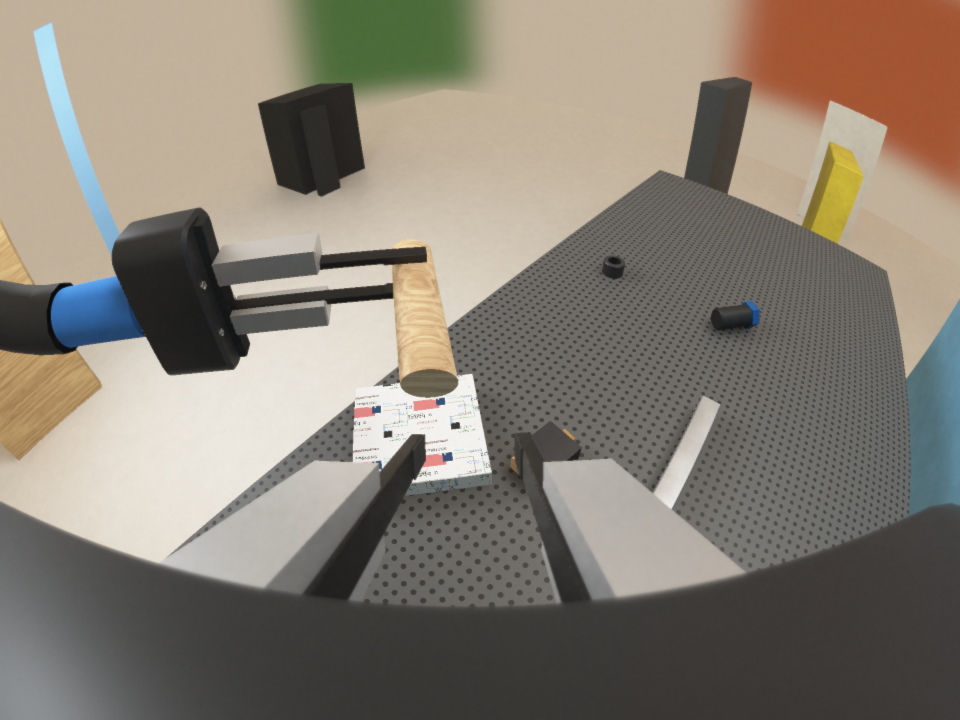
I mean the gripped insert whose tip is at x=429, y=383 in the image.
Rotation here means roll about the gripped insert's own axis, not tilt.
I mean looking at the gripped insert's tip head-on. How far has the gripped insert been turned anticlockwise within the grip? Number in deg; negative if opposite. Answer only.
-10
